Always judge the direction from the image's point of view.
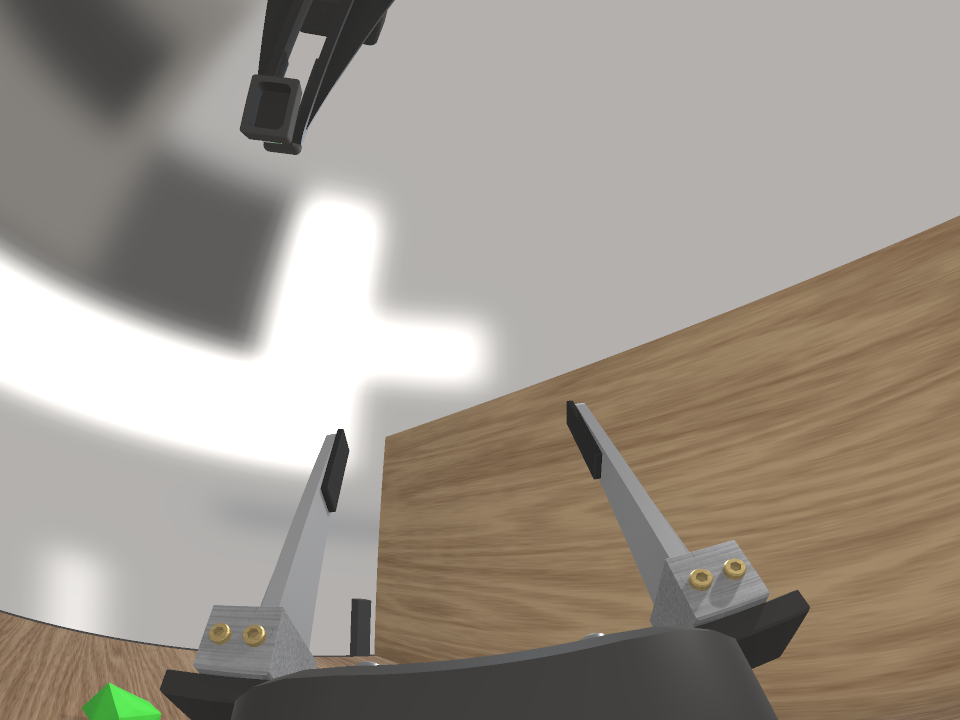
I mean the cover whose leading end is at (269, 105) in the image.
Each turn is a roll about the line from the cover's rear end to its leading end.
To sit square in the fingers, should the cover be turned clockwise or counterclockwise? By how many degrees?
clockwise, 5 deg
